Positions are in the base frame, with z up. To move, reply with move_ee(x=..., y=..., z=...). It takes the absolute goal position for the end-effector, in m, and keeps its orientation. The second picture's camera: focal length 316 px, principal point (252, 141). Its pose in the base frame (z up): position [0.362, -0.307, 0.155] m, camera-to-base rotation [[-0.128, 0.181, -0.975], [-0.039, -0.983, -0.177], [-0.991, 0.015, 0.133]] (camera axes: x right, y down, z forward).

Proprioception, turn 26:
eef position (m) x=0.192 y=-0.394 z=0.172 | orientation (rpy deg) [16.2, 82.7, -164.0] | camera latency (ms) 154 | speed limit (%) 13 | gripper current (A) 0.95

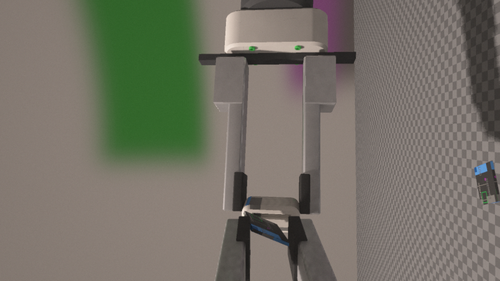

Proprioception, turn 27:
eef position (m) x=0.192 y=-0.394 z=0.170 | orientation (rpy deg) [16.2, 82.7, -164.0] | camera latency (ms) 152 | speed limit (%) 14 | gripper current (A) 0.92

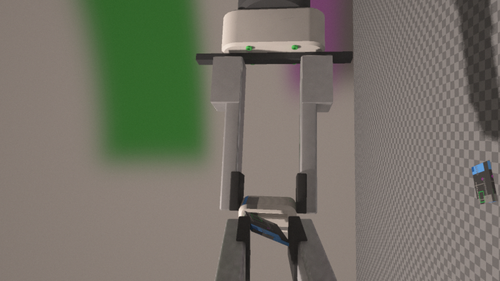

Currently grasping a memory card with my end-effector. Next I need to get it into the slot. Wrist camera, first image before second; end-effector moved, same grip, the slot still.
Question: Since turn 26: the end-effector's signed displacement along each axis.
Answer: x=0.000 y=0.000 z=-0.002
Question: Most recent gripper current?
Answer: 0.92 A
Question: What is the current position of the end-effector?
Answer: x=0.192 y=-0.394 z=0.170
